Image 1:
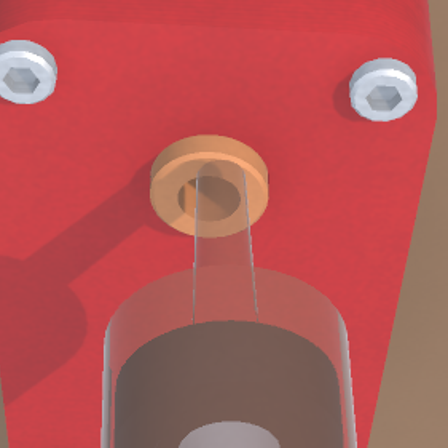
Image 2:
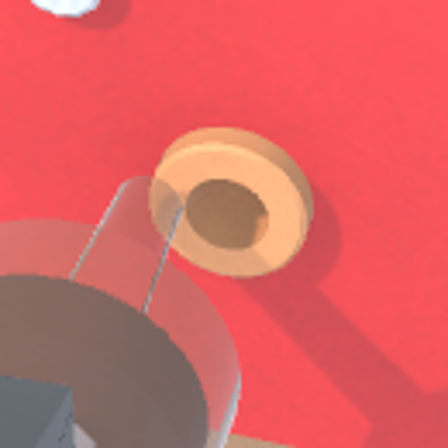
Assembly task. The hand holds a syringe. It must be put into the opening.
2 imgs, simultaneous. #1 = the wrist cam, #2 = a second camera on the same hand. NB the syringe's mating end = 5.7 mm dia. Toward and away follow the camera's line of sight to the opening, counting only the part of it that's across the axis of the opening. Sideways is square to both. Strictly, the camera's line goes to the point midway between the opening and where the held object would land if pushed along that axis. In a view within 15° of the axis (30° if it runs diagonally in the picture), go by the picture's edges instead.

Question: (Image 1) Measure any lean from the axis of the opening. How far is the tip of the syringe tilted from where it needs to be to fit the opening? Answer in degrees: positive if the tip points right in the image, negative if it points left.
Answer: -2.1°
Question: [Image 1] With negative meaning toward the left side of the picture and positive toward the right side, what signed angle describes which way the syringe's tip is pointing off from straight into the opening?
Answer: -2.1°
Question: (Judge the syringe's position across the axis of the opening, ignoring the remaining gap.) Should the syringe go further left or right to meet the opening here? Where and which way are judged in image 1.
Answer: left
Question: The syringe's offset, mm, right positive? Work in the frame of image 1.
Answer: 1.1 mm
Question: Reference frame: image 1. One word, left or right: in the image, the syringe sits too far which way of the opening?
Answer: right
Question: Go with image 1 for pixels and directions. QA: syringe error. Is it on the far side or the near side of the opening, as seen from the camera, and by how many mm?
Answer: Near side, 5.1 mm
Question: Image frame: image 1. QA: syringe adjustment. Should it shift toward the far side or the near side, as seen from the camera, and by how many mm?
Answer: Far side, 5.1 mm
